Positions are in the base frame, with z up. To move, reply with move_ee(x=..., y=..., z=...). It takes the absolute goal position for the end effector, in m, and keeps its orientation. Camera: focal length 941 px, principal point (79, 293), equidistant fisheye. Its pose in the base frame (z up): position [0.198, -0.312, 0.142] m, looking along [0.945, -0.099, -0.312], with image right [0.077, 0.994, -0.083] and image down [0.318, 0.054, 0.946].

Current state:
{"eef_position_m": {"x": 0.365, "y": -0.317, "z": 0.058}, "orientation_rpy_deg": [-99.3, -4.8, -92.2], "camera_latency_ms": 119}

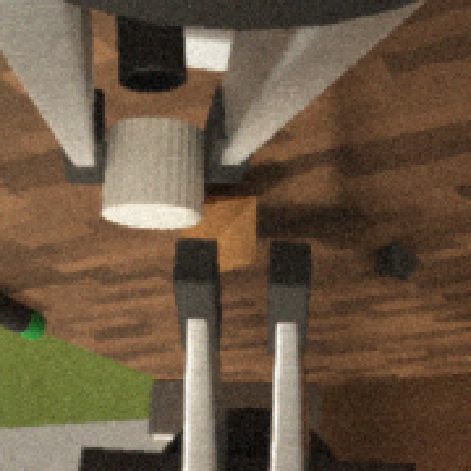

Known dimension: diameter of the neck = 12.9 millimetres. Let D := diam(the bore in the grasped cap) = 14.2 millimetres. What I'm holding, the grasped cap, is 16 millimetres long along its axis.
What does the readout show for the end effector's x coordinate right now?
0.365
